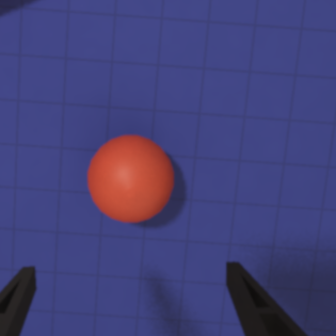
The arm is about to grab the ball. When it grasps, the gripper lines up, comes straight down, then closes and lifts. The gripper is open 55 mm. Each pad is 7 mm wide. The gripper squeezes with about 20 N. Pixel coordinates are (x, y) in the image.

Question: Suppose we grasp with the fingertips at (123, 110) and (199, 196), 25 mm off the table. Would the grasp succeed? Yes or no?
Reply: No
